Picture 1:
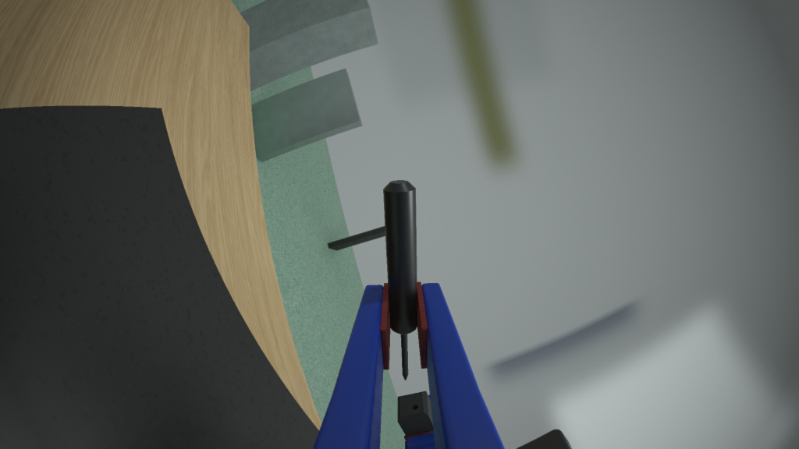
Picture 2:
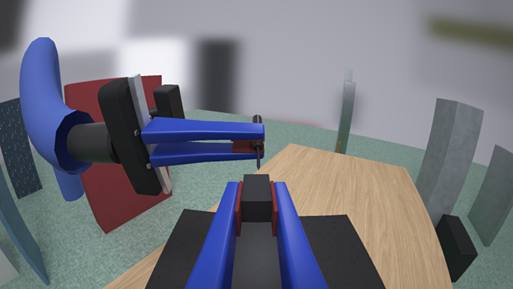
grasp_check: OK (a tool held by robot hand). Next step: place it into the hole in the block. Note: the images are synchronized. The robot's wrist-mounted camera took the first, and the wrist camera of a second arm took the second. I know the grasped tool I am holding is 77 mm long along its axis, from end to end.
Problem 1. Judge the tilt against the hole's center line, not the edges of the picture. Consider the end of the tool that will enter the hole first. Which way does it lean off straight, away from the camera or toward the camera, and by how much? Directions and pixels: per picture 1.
Away from the camera, 5°

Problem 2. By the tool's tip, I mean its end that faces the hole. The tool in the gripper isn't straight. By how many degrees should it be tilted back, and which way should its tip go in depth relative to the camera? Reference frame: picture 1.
5°, tip toward the camera

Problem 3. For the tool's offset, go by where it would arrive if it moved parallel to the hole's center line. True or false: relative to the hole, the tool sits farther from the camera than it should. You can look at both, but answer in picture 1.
True

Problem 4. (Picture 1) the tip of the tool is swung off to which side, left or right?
left
